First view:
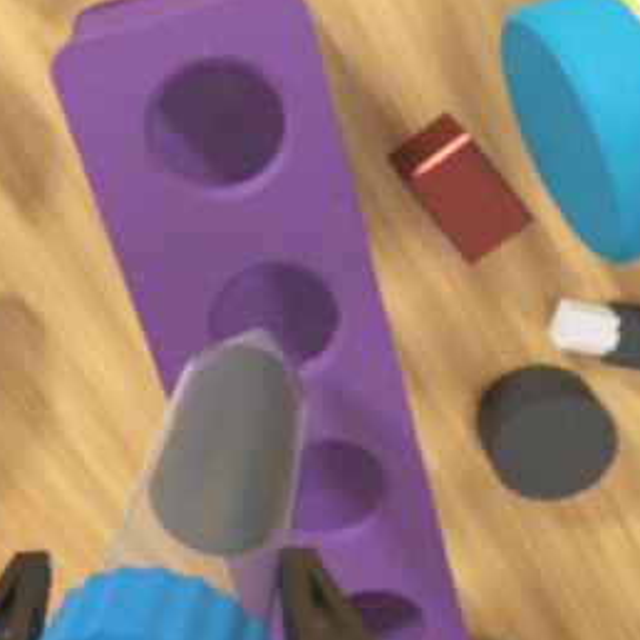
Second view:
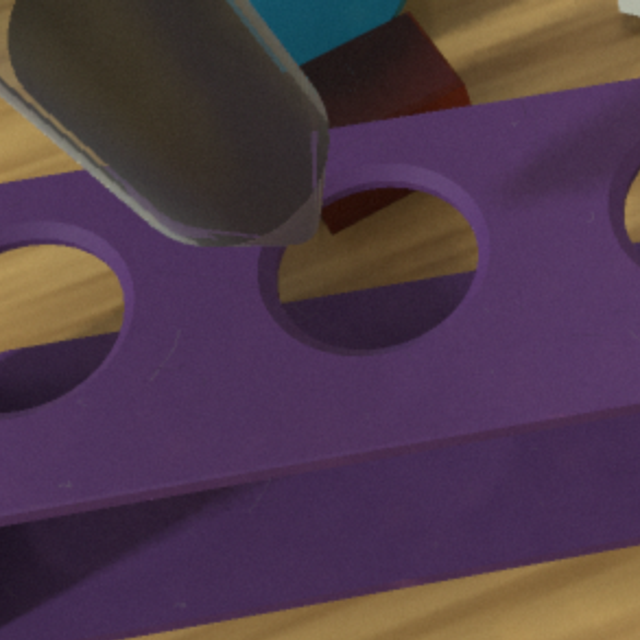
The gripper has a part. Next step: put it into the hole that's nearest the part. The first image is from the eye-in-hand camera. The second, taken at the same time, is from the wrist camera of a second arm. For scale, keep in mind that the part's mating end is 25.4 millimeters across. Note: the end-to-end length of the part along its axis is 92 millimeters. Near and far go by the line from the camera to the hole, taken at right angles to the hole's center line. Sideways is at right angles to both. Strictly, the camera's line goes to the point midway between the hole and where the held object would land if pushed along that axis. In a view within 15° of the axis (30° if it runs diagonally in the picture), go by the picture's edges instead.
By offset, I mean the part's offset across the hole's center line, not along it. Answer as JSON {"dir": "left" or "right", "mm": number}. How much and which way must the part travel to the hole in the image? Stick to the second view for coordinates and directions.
{"dir": "right", "mm": 7.5}
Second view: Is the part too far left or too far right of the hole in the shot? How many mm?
Left, 7.5 mm
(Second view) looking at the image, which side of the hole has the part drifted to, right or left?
left
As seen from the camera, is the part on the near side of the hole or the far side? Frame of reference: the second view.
near
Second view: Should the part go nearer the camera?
No
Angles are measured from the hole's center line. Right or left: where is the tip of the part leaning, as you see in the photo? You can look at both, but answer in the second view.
right
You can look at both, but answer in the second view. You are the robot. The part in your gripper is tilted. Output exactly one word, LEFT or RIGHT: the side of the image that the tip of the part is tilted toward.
RIGHT
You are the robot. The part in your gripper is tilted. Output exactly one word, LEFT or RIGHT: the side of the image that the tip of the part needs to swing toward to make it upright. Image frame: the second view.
LEFT
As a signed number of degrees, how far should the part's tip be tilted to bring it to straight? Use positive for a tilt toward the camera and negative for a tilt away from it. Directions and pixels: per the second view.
+11°
